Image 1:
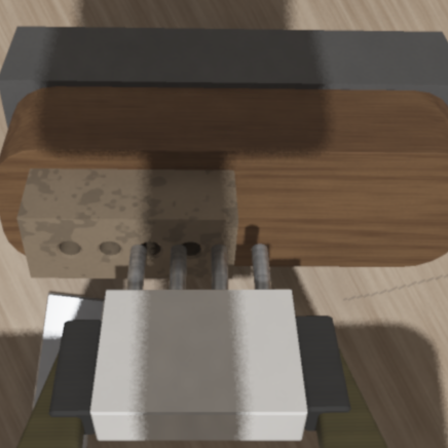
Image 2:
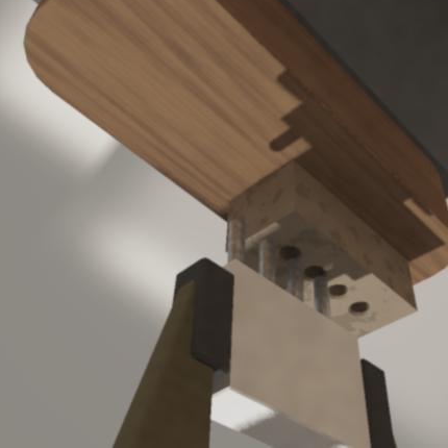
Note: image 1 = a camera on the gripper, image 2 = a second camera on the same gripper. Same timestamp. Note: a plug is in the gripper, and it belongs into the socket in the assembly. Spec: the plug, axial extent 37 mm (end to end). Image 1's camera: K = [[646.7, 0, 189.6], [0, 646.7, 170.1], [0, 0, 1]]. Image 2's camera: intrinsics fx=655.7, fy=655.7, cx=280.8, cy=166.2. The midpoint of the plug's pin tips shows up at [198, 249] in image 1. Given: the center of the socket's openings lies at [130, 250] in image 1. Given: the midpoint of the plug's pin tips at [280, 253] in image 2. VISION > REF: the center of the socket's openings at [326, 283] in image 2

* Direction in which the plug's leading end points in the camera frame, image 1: [0.01, -0.67, 0.74]
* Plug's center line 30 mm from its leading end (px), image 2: [284, 396]
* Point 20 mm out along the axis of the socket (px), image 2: [332, 369]
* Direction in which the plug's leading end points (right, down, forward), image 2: [-0.02, -0.68, 0.73]
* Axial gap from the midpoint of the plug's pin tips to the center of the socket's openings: 0.4 mm
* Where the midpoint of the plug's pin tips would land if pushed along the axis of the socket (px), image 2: [280, 252]
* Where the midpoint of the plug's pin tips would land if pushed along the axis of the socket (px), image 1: [198, 248]
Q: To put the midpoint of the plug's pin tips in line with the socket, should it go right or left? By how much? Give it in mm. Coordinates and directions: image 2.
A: Right, 9.0 mm
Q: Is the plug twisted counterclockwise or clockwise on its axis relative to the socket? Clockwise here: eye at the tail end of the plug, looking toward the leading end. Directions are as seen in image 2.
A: Counterclockwise
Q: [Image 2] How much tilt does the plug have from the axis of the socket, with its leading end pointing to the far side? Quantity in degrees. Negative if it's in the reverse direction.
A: -1
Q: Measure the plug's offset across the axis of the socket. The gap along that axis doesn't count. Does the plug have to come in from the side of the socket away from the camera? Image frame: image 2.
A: No
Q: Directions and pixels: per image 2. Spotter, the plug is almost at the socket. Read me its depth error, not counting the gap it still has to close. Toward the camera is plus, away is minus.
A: +10.3 mm
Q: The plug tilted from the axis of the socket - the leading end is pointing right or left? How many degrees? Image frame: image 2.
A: Left, 1°
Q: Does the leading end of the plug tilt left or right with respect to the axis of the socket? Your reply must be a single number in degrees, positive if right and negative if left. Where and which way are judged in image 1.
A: 1
